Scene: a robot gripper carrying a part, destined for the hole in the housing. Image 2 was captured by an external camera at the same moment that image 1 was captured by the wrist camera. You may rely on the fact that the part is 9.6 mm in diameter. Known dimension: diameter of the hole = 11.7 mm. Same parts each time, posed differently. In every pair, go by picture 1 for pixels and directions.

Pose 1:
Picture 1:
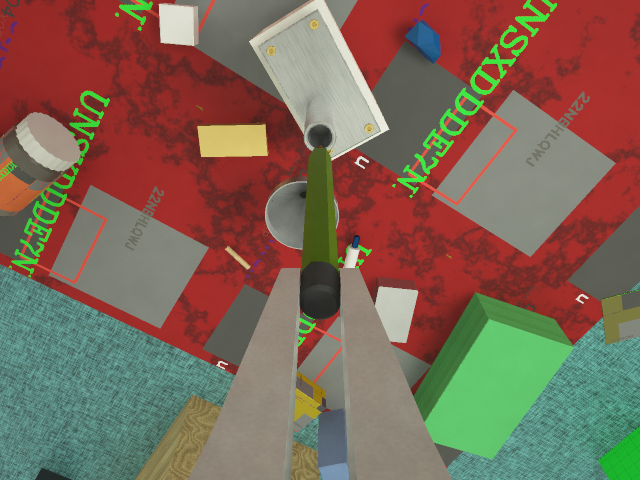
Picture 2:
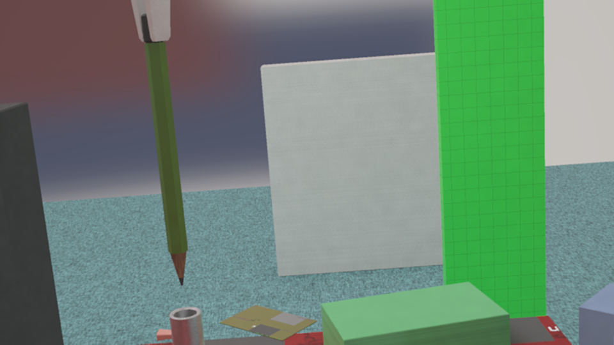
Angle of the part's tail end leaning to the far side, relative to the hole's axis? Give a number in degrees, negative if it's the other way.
0
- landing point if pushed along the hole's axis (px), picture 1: (320, 137)

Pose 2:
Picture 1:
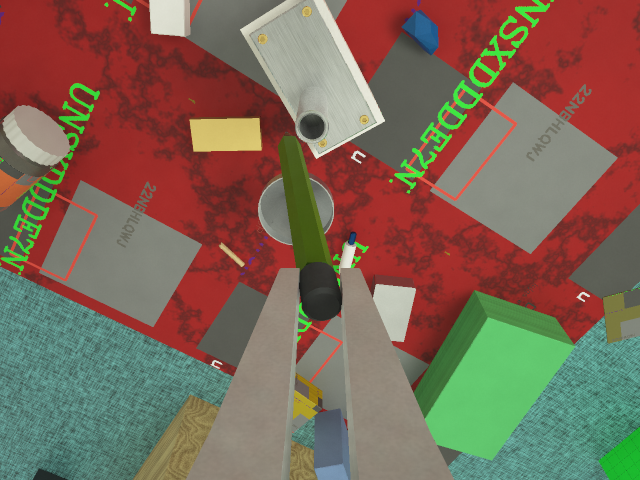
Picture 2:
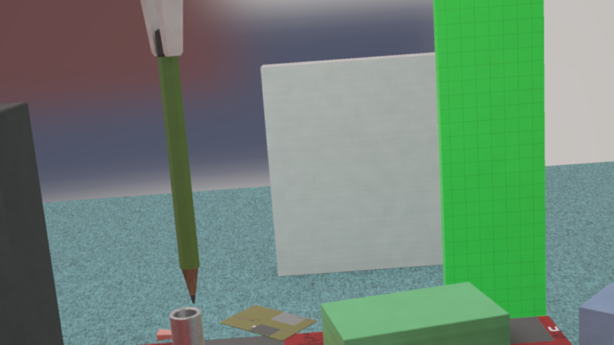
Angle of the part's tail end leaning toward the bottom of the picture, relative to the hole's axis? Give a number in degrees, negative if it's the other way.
3
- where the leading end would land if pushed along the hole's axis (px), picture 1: (287, 128)

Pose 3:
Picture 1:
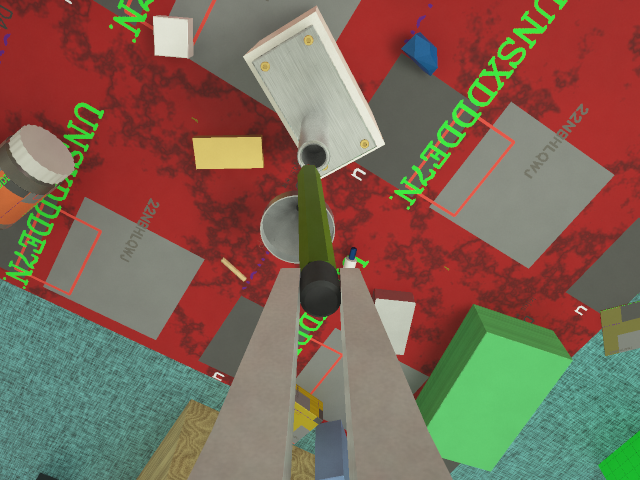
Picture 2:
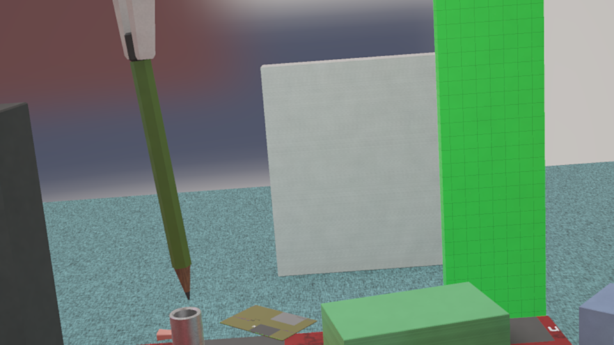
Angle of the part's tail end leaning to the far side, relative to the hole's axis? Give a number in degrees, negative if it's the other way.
-4
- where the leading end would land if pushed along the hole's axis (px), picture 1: (308, 160)
